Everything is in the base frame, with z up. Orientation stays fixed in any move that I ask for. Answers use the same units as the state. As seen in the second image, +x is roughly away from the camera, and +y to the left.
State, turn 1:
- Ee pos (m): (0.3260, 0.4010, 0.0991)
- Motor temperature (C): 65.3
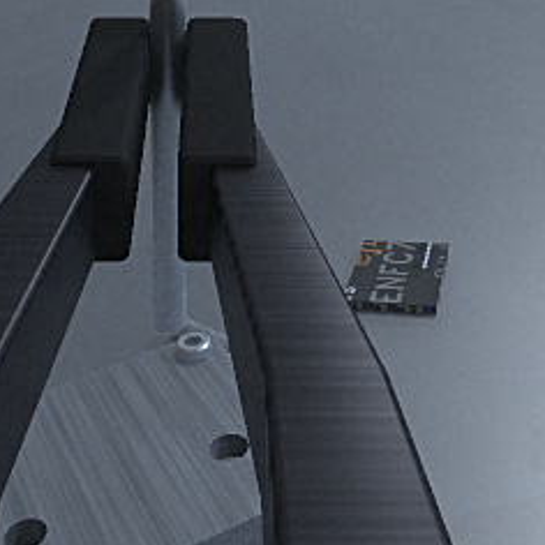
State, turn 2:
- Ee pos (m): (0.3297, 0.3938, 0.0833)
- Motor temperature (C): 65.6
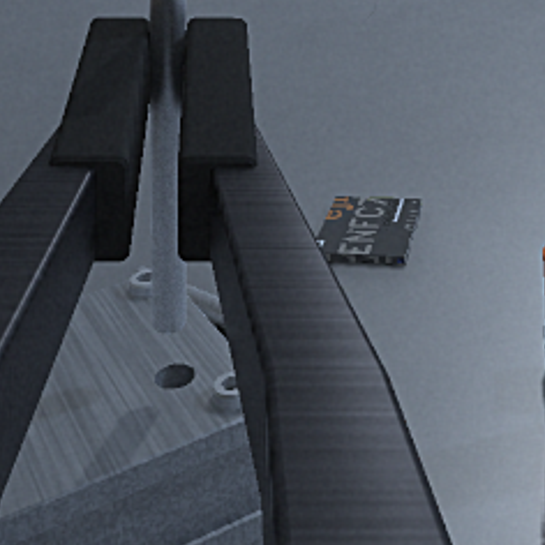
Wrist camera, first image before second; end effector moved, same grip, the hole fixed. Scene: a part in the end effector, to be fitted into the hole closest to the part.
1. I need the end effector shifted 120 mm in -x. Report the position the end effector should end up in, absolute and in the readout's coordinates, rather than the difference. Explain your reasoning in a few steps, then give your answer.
Now at (0.3297, 0.3938, 0.0833)
Move by (-0.1200, 0.0000, 0.0000)
x: 0.3297 - 0.1200 = 0.2097
y: 0.3938 + 0.0000 = 0.3938
z: 0.0833 + 0.0000 = 0.0833
So: (0.2097, 0.3938, 0.0833)
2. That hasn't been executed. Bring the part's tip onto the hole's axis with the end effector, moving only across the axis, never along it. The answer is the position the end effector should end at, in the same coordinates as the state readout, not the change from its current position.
(0.3297, 0.3938, 0.0833)
